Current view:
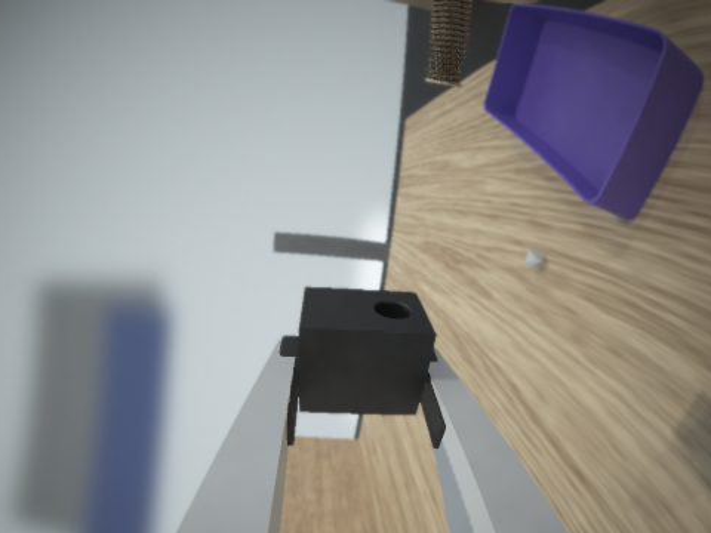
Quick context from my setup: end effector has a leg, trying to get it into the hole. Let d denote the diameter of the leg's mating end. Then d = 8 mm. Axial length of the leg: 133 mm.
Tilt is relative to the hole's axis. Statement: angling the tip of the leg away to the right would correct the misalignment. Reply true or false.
true
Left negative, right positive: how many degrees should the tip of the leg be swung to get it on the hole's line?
3°
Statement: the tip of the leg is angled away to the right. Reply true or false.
false
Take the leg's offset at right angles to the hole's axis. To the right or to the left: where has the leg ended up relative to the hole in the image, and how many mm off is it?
To the right, 5.8 mm
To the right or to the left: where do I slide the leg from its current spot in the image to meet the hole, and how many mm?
To the left, 5.8 mm
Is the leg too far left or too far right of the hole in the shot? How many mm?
Right, 5.8 mm
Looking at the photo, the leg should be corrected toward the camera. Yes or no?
No
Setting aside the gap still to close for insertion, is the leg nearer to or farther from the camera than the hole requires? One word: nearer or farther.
nearer
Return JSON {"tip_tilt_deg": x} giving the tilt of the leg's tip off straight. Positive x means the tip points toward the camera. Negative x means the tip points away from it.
{"tip_tilt_deg": -12}
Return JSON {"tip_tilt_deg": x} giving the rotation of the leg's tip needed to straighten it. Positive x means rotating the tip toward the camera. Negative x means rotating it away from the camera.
{"tip_tilt_deg": 12}
